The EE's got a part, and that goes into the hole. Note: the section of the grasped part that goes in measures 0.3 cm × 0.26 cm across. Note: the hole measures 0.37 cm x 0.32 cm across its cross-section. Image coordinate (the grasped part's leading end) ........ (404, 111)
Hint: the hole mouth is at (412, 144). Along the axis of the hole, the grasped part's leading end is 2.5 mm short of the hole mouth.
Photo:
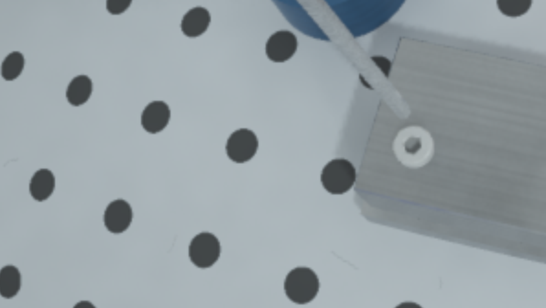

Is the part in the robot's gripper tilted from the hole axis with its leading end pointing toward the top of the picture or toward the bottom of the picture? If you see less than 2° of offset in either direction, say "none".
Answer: none
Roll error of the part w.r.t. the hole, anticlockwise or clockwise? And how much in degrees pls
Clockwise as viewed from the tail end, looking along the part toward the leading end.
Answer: Can't tell exactly from this view: probably between 13.0° clockwise and 15.0° anticlockwise. I'd look again from closer, or from another side.
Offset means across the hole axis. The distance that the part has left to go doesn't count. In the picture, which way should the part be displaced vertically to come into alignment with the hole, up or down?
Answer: Down
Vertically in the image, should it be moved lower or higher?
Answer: Lower
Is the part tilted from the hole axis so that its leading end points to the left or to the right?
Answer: Right
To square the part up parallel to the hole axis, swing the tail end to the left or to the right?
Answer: Right
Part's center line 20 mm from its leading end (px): (368, 70)
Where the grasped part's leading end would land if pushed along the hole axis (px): (407, 116)
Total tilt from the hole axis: 5.5°
